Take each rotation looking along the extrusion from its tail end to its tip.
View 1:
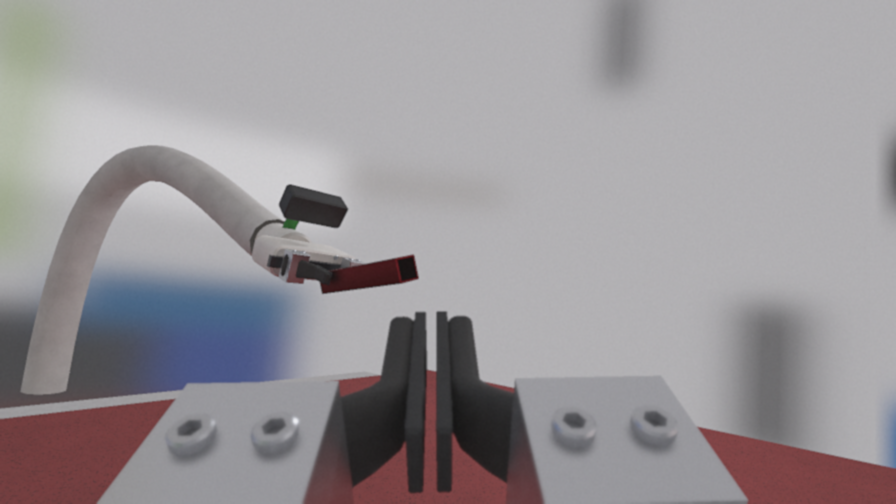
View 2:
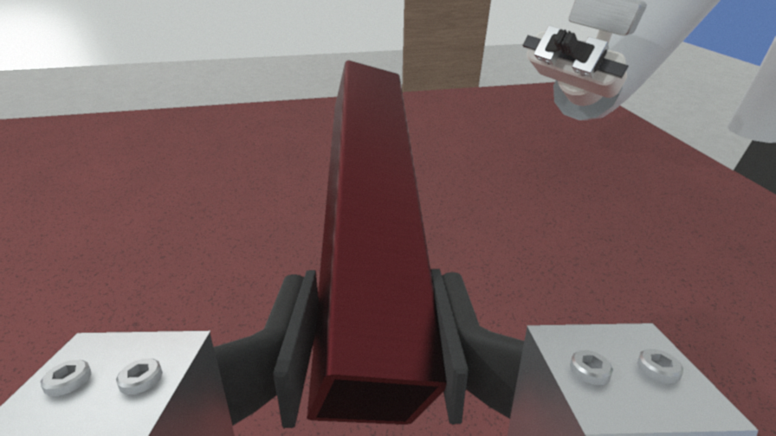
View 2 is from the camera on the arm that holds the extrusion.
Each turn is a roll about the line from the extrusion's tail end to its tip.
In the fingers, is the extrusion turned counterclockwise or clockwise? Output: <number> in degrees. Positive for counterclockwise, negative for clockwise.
-16
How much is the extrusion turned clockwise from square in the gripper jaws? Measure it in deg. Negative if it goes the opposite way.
+16
